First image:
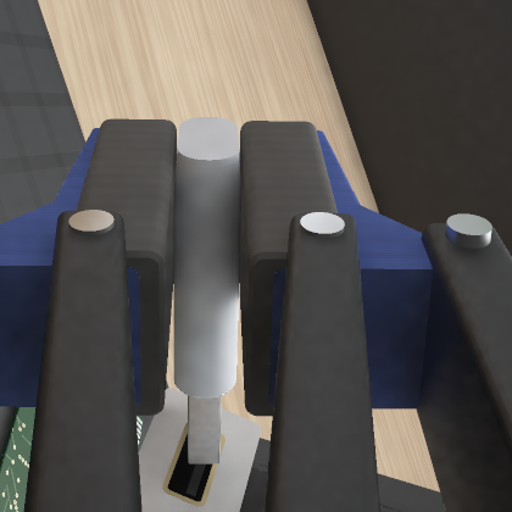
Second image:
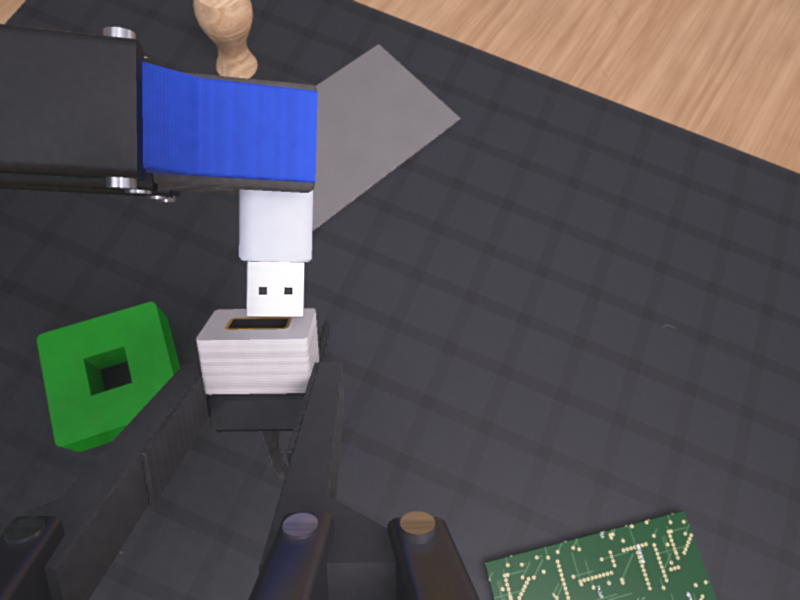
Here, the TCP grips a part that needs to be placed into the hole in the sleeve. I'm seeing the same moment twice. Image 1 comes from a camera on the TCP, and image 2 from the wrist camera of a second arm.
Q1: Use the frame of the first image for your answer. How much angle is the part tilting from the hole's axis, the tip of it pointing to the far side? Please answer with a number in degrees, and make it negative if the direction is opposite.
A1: -2
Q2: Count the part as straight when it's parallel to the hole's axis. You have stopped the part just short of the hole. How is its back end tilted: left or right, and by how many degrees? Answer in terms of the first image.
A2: Left, 17°
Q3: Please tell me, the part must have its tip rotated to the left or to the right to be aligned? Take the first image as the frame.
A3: To the left.
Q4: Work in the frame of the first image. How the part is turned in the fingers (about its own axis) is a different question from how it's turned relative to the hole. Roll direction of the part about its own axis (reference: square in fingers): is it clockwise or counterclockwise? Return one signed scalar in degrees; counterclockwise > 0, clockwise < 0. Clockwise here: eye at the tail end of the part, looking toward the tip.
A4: 0
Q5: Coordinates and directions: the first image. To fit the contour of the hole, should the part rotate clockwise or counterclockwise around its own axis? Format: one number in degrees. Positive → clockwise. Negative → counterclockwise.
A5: 13
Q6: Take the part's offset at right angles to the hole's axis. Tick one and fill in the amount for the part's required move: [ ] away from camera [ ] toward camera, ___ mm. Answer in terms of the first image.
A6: Toward camera, 3.6 mm
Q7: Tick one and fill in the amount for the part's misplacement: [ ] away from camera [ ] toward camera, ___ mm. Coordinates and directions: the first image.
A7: Away from camera, 3.6 mm
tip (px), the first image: (204, 434)
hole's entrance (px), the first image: (195, 462)
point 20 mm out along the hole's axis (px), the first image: (236, 358)
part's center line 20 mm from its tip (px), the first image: (205, 315)
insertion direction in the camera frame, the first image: [-0.29, 0.86, 0.42]
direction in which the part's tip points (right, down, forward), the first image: [-0.02, 0.94, 0.34]
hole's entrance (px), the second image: (258, 323)
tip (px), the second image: (274, 315)
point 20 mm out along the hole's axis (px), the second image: (248, 235)
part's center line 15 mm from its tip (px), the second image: (275, 246)
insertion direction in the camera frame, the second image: [0.01, 0.92, 0.39]
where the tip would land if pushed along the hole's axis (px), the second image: (275, 322)
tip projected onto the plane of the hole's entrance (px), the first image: (200, 443)
